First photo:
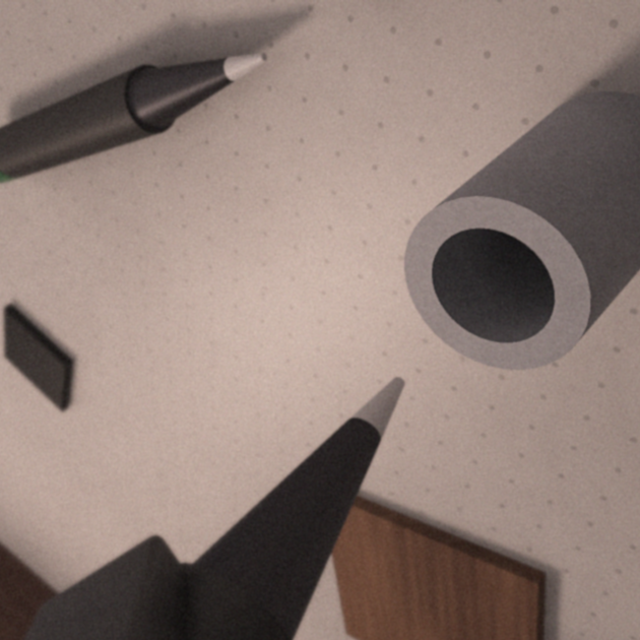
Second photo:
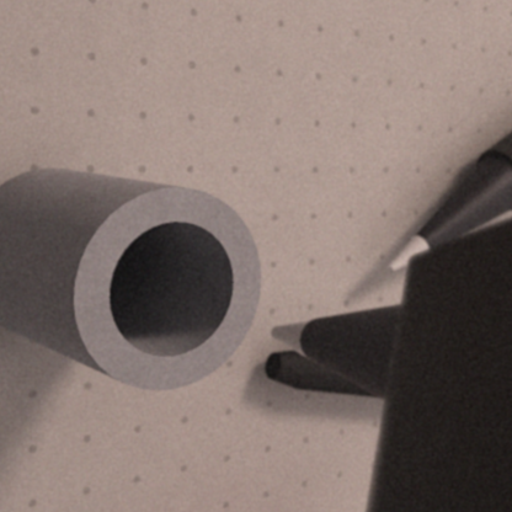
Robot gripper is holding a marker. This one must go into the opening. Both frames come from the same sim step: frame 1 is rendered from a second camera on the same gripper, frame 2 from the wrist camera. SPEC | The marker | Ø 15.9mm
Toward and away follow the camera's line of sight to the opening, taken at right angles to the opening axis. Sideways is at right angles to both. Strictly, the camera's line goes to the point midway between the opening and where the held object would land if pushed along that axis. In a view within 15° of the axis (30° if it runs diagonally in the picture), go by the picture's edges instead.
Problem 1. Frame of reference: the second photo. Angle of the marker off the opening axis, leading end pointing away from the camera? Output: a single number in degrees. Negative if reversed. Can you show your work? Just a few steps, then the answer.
If it were straight, the marker would be seen about 37° from end-on
It's seen about 29° from end-on
Its rear end leans 37 - 29 = 8° towards the camera, so its leading end points away from the camera
=> 8

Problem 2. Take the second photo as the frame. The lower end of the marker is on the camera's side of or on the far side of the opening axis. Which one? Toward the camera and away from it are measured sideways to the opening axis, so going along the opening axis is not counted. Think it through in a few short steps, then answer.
The second photo: leading end at (277, 332), opening at (174, 289)
The first photo: leading end at (399, 381), opening at (490, 287)
Let g be the gap along the axis, d the offset away from the second photo's camera, and s the offset downward in the second photo
s ≈ 1.4 mm
In the second photo it looks 12.7 mm out along the axis: 0.51 g + 0.86 d - 0.01 s = 12.7
In the first photo it looks 15.7 mm out along the axis: 0.64 g + 0.06 d - 0.76 s = 15.7
Solving: g = 26.3 mm, d = -0.8 mm
=> camera's side

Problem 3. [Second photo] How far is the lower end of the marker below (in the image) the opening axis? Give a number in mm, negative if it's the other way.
1.4

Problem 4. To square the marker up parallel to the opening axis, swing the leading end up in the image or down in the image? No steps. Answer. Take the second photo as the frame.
up

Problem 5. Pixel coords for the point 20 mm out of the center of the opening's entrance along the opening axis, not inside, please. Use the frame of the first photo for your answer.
(416, 359)

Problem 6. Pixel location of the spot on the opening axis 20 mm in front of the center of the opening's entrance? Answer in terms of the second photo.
(256, 313)

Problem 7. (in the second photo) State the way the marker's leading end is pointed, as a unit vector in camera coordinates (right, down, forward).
[-0.63, 0.00, 0.78]

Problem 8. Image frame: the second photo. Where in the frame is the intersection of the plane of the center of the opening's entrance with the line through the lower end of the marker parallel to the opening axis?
(166, 297)

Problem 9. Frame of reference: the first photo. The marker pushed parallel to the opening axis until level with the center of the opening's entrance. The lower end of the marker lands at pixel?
(498, 284)
